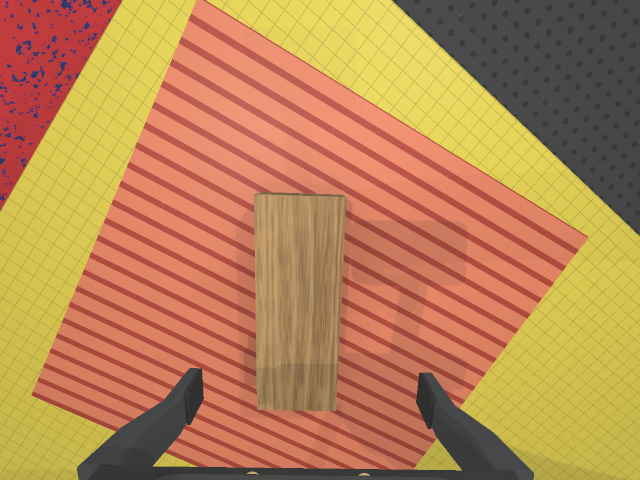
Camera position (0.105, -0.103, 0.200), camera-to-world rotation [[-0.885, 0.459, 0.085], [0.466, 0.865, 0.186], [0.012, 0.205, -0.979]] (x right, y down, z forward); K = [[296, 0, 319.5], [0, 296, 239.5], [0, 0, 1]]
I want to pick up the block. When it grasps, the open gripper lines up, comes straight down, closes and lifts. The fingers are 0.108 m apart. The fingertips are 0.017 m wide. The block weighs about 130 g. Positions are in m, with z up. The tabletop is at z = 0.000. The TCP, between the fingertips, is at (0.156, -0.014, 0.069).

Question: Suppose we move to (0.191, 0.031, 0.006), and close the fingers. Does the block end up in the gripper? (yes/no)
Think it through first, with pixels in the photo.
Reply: Open fingertips: (226, 392) and (370, 394)
Their height above the table: 0.006 m
Way in: clear.
The fingers overlap it by 0.021 m from their tips.
Width at the pads: 0.052 m
Once gripped, the pads press on it head-on.
Weight: about 130 g
Center of mass: (299, 302), 0.072 m horizontally from the middle of where it's gripped
The pads can hold that.
Answer: yes

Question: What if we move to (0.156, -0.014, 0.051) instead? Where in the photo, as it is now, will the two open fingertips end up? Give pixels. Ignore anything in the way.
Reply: (215, 361) and (406, 364)

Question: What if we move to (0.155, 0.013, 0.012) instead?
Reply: (255, 357) and (407, 360)

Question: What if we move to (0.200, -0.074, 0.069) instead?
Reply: (55, 324) and (282, 328)

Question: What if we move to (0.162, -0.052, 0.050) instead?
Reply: (168, 308) and (366, 313)

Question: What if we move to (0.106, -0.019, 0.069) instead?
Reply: (285, 331) and (506, 335)

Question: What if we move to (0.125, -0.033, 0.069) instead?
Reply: (236, 325) and (459, 329)

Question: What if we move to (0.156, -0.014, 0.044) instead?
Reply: (219, 354) and (403, 357)
